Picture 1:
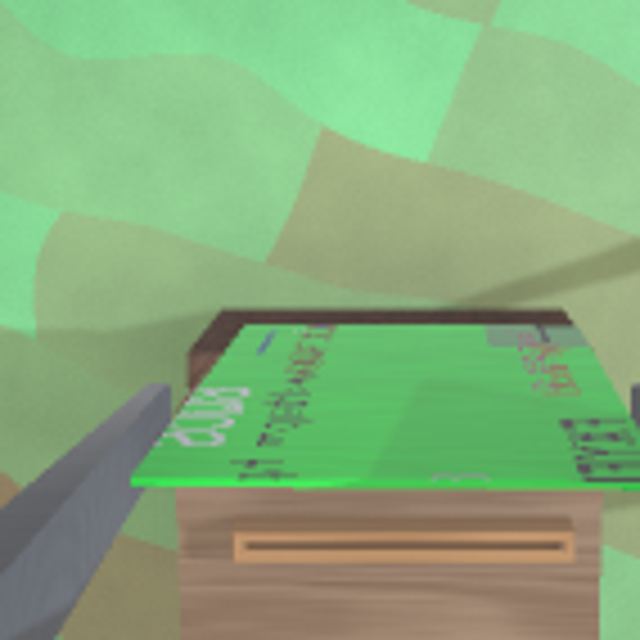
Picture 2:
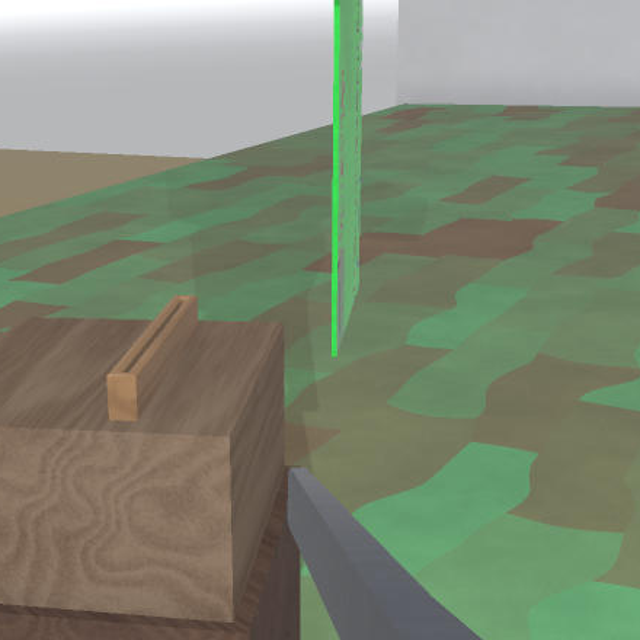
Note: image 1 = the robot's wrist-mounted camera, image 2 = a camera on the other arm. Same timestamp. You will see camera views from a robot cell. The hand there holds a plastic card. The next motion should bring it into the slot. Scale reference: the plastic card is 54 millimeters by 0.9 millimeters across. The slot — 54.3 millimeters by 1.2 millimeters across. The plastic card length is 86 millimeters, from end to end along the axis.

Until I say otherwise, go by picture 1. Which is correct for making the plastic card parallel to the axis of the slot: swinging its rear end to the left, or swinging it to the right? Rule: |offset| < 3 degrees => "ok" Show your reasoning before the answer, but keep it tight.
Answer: Tip at (411, 327)
50 mm back along its center line: (405, 400)
If it were straight, that would be at (414, 398)
The difference has a component of 9.1 px to the left
At about 7.93 px/mm, that's 9.1 / 7.93 = 1.1 mm
Its rear end leans asin(1.1 / 50) = 1° that way, so its tip points to the right
Final answer: ok

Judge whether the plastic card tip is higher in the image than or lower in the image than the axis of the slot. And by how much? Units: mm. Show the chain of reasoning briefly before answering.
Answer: Tip at (411, 327), slot at (403, 548)
Gap along the axis ≈ 3.5 mm
Pushed straight in, it lands at (411, 323)
Its miss has a component of 224.2 px toward the top of the picture
Scale that way ≈ 5.77 px/mm
Offset = 224.2 / 5.77 = 38.9 mm
Final answer: Higher, 38.9 mm

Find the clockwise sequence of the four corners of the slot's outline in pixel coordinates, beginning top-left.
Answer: (250, 544), (556, 544), (556, 551), (250, 551)

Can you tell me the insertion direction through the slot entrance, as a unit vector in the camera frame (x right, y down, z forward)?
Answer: [0.00, -0.19, 0.98]

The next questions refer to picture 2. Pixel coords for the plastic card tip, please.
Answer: (346, 319)

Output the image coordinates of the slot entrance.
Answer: (156, 330)

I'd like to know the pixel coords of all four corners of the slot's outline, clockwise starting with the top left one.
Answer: (179, 298), (185, 298), (128, 369), (122, 369)

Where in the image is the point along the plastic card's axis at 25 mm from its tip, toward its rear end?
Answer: (348, 191)

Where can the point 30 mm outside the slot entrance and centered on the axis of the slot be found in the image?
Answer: (150, 184)

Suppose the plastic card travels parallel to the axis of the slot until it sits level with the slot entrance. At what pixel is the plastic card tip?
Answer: (346, 336)

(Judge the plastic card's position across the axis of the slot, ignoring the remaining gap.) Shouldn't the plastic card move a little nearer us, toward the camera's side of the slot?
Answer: No
